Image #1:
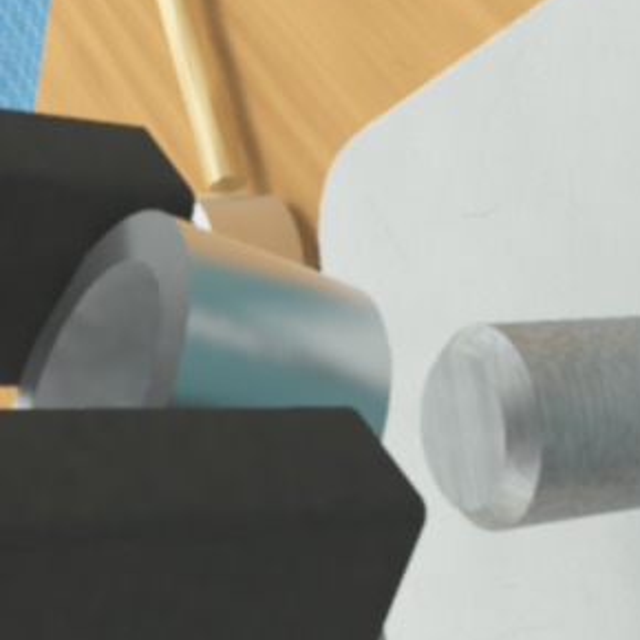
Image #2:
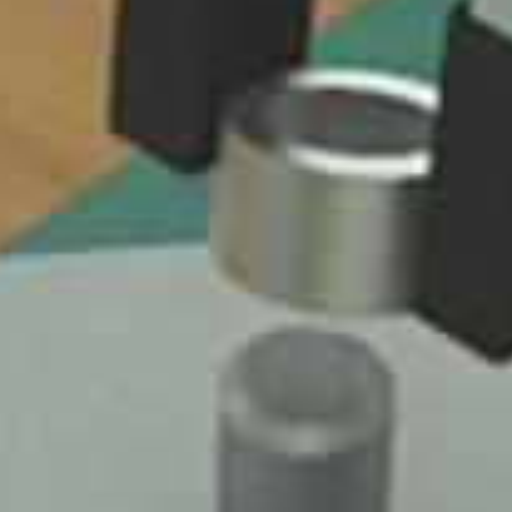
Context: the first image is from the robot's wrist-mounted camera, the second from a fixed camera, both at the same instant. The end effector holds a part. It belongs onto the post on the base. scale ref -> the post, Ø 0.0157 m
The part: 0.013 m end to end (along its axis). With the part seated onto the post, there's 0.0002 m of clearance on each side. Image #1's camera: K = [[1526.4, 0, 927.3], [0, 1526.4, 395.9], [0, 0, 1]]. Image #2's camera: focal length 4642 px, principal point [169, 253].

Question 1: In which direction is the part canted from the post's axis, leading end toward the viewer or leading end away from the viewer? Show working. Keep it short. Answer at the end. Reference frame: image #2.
If it were straight, the part would be seen about 45° from end-on
It's seen about 66° from end-on
Its back end leans 66 - 45 = 21° away from the viewer, so its leading end points toward the viewer
Final answer: toward
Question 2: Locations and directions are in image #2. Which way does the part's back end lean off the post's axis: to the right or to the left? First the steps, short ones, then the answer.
Leading end at [340, 263]
10 mm back along its center line: [352, 157]
If it were straight, that would be at [343, 180]
The difference has a component of 8.6 px to the right
At about 11.82 px/mm, that's 8.6 / 11.82 = 0.7 mm
Its back end leans asin(0.7 / 10) = 4° that way, so its leading end points to the left
Final answer: right
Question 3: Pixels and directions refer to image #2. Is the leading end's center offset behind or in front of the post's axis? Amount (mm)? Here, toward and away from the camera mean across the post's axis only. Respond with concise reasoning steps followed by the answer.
Image #2: leading end at [340, 263], post at [307, 376]
Image #1: leading end at [293, 443], post at [461, 430]
Let g be the gap along the axis, d the offset away from image #2's camera, and s the offset to the right in image #2
s ≈ 2.5 mm
In image #2 it looks 9.7 mm out along the axis: 0.69 g + 0.73 d = 9.7
In image #1 it looks -0.3 mm across the axis (down is positive): -1.0 d + 0.01 s = -0.3
Solving: g = 13.7 mm, d = 0.3 mm
Final answer: 0.3 mm behind
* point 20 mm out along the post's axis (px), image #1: [181, 460]
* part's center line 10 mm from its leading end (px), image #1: [143, 400]
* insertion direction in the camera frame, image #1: [0.68, -0.08, 0.73]
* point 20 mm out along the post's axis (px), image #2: [312, 214]
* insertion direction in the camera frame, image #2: [0.00, 0.71, 0.71]
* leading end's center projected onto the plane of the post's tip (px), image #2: [336, 374]
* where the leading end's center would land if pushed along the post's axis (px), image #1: [478, 424]
